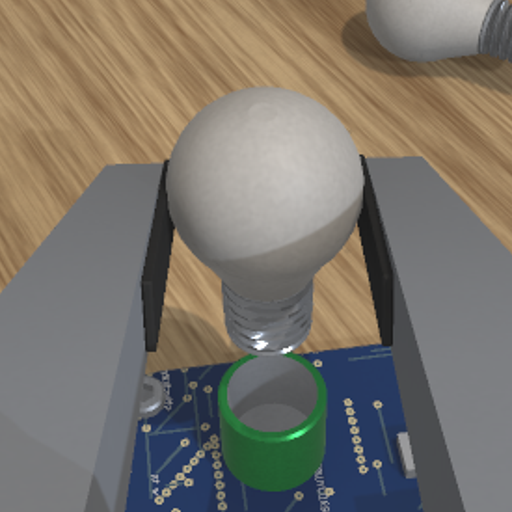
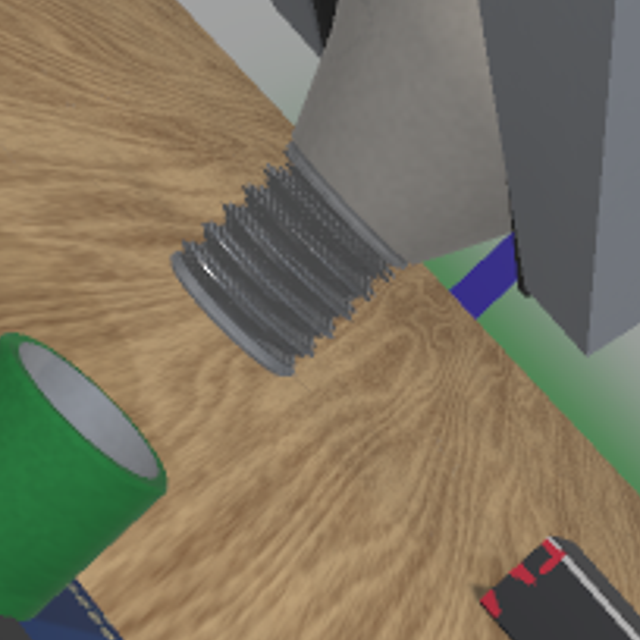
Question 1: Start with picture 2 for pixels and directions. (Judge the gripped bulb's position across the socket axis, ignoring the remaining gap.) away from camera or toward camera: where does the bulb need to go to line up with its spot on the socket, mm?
toward camera, 3.2 mm
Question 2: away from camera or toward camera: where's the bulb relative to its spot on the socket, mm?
away from camera, 3.2 mm
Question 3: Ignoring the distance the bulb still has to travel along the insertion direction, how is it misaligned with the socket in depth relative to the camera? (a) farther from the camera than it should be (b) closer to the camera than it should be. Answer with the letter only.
a
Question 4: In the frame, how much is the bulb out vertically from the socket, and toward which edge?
1.9 mm, toward the bottom edge
